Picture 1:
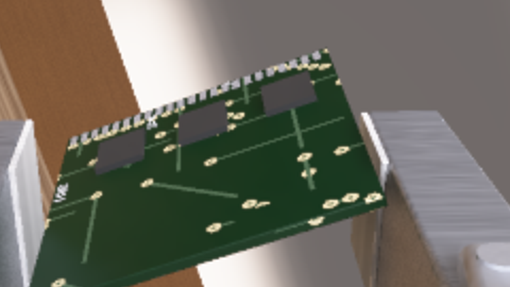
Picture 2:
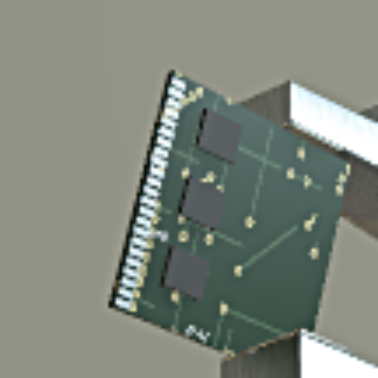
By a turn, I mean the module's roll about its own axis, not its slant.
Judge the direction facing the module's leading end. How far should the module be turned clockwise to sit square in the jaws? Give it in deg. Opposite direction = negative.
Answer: -19
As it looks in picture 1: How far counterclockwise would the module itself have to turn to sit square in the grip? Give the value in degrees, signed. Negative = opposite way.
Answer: -19
